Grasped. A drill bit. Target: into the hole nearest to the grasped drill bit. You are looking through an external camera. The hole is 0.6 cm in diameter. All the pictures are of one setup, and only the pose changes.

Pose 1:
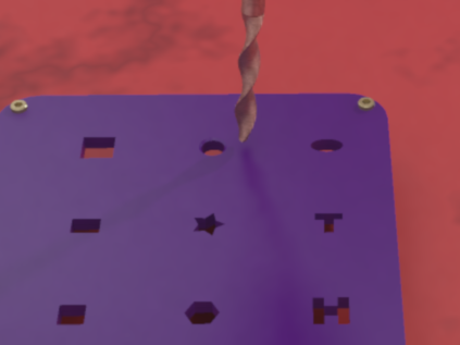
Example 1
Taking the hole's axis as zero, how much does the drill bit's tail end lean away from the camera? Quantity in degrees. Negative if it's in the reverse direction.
5

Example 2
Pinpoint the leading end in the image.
x=243, y=136

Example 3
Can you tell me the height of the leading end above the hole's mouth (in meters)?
0.003 m

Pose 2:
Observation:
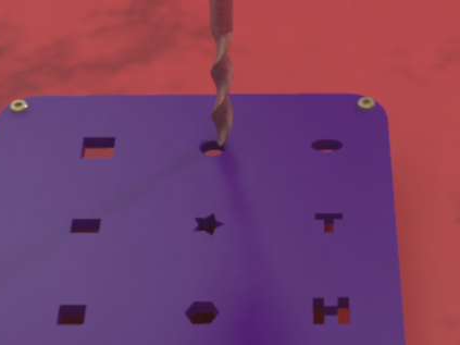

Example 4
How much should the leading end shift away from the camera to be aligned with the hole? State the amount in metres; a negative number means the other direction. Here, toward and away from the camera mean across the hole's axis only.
-0.003

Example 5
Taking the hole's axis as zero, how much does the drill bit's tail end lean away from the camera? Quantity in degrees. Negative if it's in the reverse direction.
-4

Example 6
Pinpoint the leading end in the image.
x=222, y=138

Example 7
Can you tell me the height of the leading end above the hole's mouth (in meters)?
0.000 m

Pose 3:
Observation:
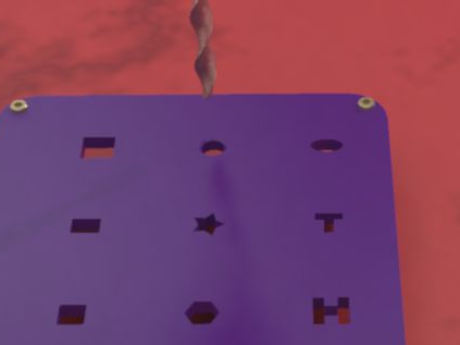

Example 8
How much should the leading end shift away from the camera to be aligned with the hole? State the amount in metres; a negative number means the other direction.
-0.006

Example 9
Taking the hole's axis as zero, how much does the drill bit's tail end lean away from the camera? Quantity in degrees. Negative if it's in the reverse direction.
0

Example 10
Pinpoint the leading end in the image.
x=207, y=92

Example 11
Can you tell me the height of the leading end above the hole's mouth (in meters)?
0.012 m

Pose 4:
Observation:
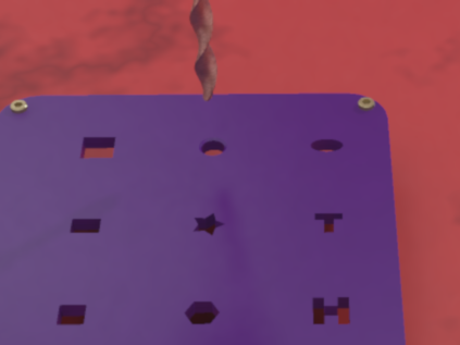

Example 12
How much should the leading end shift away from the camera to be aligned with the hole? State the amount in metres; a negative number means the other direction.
0.000

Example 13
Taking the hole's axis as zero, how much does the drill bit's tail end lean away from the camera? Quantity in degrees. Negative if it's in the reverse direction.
0

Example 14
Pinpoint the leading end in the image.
x=208, y=94

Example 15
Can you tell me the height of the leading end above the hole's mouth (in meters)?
0.016 m
